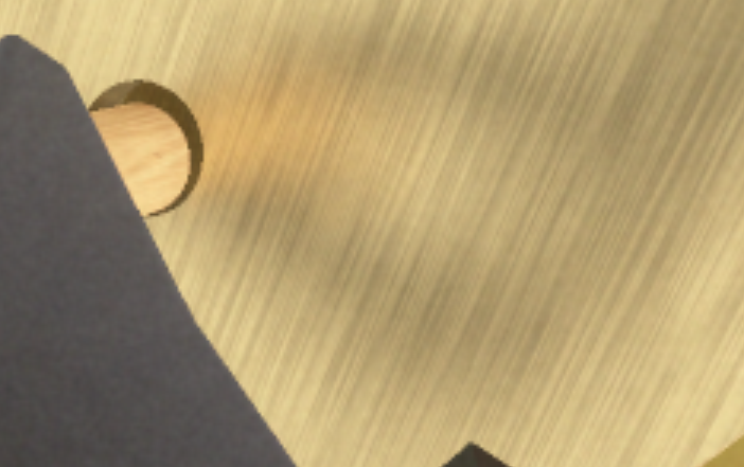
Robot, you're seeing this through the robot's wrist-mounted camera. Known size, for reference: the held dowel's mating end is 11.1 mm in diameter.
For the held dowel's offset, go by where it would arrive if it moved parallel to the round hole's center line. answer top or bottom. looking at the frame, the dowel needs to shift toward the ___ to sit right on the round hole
top
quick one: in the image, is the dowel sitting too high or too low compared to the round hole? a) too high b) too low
b
